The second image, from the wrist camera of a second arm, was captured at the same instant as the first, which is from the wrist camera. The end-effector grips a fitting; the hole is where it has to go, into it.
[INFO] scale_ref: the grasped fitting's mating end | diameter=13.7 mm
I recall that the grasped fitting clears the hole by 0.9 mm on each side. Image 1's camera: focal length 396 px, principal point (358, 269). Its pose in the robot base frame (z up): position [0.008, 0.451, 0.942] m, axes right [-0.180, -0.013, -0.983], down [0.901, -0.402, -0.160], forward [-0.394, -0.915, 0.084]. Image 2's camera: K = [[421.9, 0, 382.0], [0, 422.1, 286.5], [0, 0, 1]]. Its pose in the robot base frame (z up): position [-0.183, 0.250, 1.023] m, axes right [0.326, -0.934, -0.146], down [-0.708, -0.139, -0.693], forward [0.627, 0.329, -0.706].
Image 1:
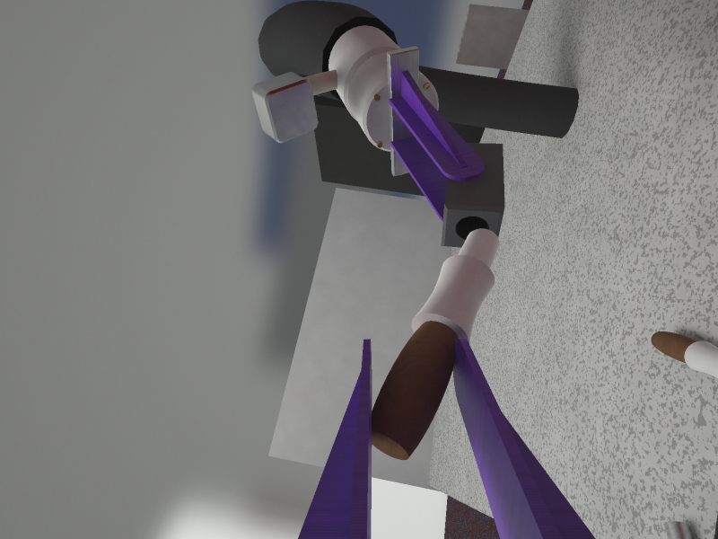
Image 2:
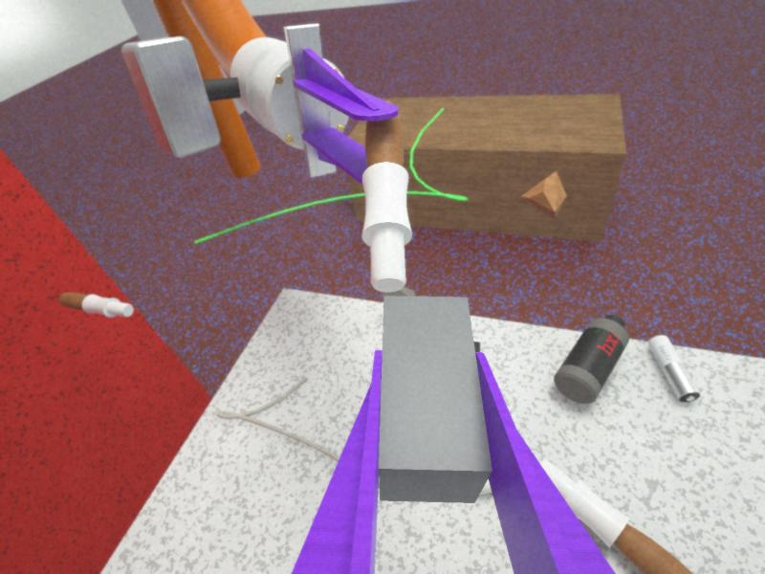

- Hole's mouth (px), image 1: (472, 228)
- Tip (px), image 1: (484, 240)
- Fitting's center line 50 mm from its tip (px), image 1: (442, 327)
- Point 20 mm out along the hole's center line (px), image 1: (470, 258)
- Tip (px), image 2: (388, 285)
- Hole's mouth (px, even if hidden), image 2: (419, 318)
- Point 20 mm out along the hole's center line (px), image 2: (418, 277)
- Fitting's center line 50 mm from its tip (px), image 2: (385, 184)
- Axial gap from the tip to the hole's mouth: 19.5 mm
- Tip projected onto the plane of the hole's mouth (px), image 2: (387, 325)
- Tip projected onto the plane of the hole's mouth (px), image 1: (484, 210)
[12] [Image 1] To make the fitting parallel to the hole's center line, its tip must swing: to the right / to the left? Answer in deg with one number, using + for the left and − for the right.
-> 15.4
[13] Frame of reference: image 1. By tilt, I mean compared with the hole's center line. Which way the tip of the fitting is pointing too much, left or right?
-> It points too much to the right.
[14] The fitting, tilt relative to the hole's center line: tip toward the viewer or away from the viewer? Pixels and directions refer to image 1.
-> Away
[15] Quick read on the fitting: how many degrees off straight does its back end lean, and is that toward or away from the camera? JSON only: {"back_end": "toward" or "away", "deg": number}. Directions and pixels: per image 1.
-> {"back_end": "toward", "deg": 4.0}
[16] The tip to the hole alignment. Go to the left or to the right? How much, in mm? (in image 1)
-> Left, 5.4 mm
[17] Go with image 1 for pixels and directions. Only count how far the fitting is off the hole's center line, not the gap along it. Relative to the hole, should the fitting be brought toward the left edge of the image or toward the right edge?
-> It should be brought toward the left edge.
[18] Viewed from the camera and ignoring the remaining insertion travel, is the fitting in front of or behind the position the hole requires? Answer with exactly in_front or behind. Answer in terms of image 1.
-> in_front
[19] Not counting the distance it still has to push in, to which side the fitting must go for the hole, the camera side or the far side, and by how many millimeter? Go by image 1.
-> To the far side, 10.9 mm.
